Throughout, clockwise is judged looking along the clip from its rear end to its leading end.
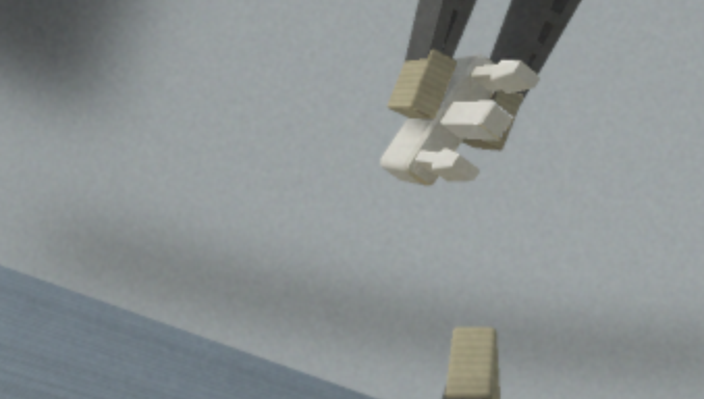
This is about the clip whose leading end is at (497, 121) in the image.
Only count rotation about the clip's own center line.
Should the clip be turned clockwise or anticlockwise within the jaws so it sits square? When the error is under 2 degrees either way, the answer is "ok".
Clockwise
